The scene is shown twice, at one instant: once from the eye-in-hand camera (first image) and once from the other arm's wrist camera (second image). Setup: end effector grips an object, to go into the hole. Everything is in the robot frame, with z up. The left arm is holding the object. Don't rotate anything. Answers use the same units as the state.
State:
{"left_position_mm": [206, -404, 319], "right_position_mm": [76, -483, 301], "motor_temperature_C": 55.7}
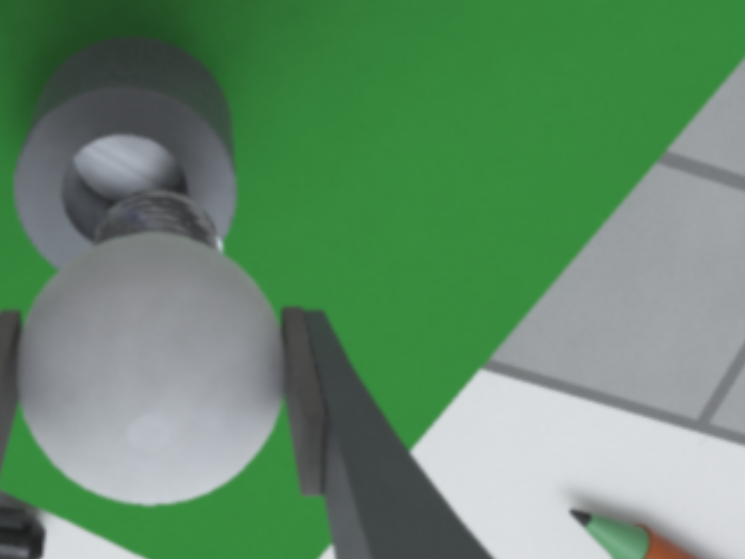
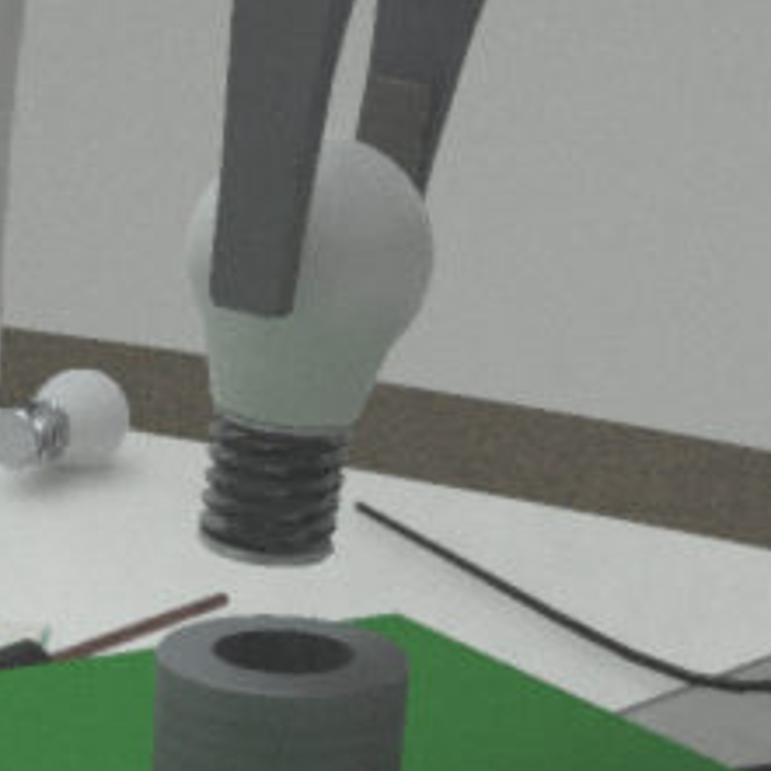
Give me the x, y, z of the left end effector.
[206, -404, 319]
